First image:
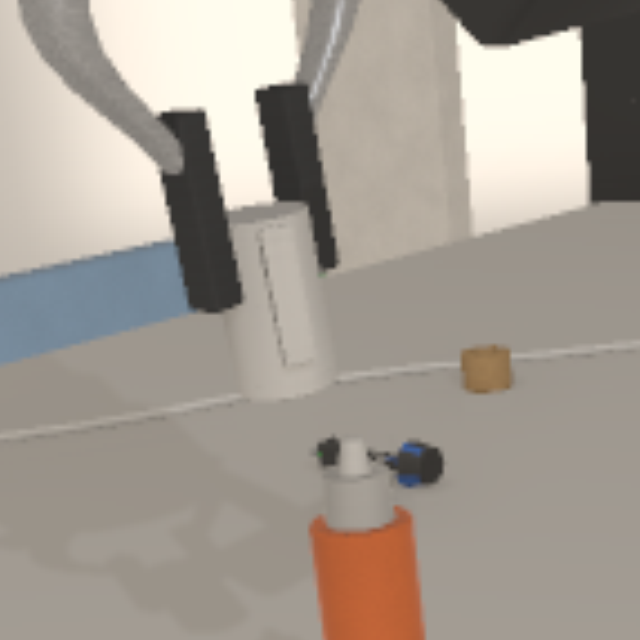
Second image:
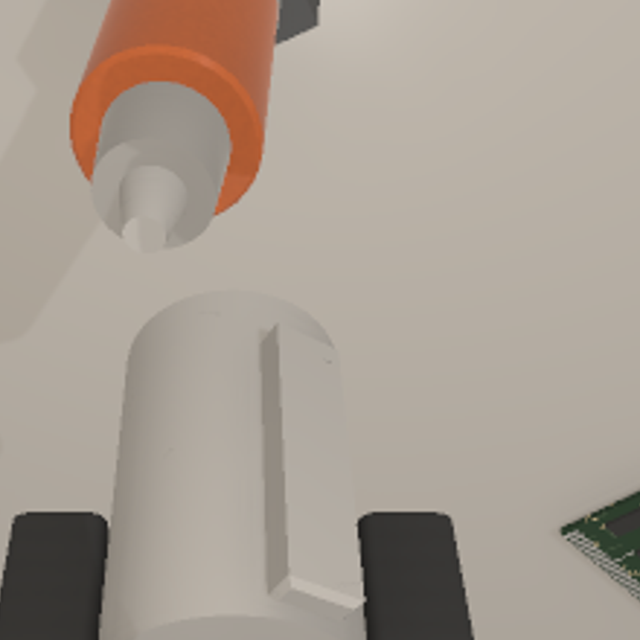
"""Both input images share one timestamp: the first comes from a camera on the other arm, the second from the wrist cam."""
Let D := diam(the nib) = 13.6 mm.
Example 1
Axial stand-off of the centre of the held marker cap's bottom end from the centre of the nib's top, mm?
12 mm
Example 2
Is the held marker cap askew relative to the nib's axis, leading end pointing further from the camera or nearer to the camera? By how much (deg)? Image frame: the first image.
Further, 2.8°
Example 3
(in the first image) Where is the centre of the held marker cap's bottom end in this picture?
x=289, y=385
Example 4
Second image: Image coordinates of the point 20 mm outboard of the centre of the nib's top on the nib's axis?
x=110, y=381
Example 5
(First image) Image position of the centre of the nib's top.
x=351, y=438
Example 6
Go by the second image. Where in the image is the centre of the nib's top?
x=144, y=235
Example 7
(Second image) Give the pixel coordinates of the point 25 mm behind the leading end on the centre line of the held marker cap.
x=232, y=608
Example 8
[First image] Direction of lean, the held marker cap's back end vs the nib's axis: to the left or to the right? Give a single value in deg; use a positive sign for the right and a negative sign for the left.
-3.5
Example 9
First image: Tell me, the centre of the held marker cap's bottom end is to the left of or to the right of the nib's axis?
Left
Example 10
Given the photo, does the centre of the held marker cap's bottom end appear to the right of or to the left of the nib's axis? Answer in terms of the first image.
Left
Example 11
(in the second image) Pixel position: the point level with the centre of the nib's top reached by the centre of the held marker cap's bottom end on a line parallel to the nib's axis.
x=242, y=287
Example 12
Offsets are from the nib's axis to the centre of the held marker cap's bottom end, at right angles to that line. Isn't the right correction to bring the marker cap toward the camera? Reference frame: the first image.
No
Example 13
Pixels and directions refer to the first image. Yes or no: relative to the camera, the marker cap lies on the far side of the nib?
No
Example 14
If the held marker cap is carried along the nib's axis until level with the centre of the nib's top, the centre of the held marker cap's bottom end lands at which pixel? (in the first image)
x=297, y=448
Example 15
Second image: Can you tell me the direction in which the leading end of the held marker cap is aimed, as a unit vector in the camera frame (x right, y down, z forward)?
[0.00, -0.75, 0.66]
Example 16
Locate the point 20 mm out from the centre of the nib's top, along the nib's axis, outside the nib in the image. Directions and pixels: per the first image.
x=338, y=334
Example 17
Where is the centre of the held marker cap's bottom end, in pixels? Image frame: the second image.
x=232, y=371
